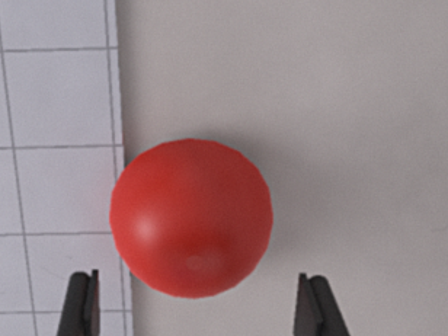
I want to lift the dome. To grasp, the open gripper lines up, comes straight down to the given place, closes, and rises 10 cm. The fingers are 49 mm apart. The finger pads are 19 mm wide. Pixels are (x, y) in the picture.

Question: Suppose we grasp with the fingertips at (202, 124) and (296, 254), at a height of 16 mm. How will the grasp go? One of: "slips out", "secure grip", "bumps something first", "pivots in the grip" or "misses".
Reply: slips out
